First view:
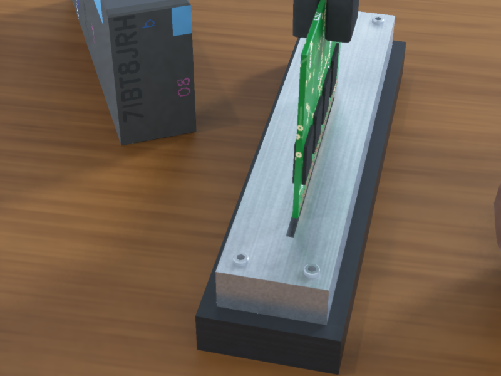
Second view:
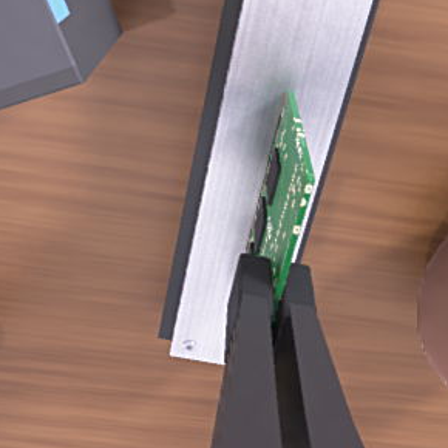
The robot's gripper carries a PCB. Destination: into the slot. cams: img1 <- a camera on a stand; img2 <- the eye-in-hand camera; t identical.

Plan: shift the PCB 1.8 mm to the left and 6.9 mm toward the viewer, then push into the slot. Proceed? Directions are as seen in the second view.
Not yet. That move goes the wrong way. Move the PCB 1.8 mm to the left and 6.9 mm away from the viewer. Then push it straight in.
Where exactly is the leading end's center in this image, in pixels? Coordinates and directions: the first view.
(316, 145)
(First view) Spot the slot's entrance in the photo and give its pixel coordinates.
(312, 160)
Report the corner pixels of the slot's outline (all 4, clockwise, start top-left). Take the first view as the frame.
(327, 97), (334, 98), (294, 235), (286, 234)
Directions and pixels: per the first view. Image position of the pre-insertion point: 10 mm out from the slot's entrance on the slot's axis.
(313, 133)
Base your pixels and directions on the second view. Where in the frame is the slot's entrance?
(255, 226)
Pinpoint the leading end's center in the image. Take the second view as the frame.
(261, 204)
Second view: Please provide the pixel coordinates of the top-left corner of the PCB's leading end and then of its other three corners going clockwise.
(286, 94), (292, 95), (239, 298), (234, 297)
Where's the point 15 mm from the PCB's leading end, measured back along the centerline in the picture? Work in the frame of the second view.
(263, 231)
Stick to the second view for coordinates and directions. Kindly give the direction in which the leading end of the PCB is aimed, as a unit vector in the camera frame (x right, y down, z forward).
[-0.02, -0.47, 0.88]
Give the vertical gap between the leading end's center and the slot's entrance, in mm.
0.2 mm
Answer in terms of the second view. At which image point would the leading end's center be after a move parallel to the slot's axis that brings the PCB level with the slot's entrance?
(261, 204)
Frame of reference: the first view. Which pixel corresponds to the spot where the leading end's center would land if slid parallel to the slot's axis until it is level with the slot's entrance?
(316, 146)
